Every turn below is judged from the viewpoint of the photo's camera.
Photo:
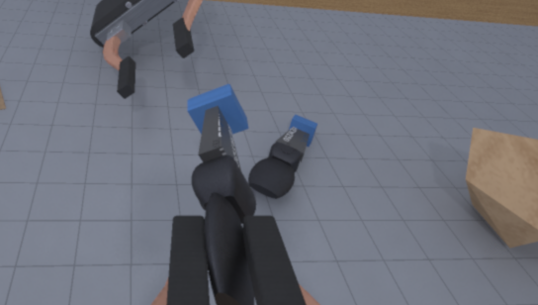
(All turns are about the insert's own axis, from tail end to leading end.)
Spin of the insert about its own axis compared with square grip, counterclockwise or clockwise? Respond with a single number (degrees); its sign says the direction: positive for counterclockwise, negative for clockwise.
+25.2
